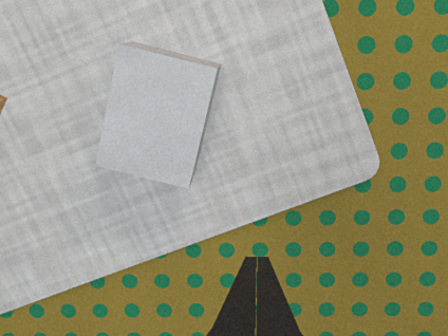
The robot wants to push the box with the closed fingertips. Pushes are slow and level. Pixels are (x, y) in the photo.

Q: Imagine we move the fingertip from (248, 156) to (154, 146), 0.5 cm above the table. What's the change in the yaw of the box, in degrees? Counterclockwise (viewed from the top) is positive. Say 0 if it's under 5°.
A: -37
